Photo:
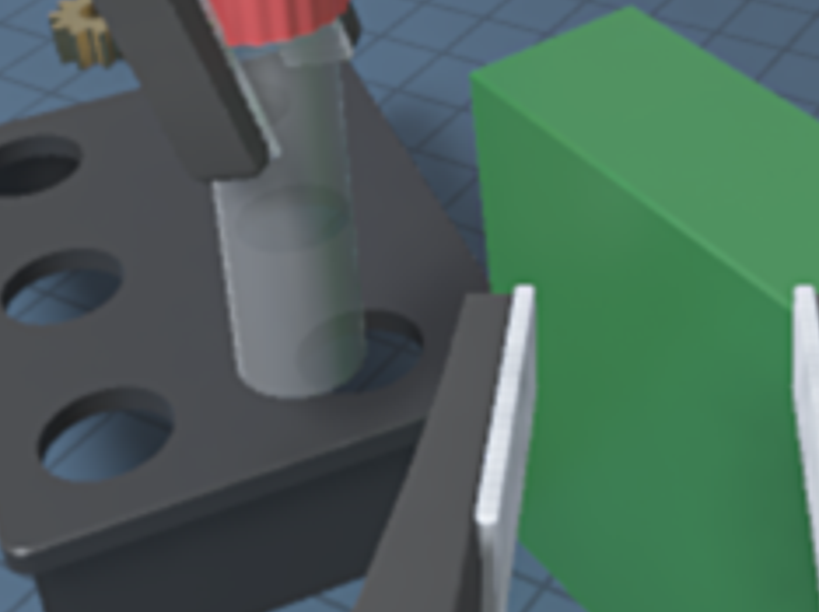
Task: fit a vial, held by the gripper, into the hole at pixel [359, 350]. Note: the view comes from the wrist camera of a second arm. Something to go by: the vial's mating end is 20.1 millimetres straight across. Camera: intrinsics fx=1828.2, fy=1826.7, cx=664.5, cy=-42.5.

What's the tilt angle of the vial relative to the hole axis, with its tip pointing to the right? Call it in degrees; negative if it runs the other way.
-2
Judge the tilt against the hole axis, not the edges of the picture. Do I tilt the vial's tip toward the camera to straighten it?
No.
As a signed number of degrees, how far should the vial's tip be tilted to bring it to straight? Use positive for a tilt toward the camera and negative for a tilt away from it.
-3°
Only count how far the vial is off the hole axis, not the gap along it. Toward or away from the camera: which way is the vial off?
Toward the camera
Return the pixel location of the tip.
[303, 361]
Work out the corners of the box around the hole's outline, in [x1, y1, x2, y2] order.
[295, 309, 423, 393]
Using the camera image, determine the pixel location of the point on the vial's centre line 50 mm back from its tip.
[271, 88]
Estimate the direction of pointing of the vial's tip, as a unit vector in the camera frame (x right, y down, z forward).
[0.01, 0.90, 0.43]
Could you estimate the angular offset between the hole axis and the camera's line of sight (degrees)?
51 degrees
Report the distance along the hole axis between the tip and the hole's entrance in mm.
13 mm
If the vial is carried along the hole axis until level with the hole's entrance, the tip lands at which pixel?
[313, 423]
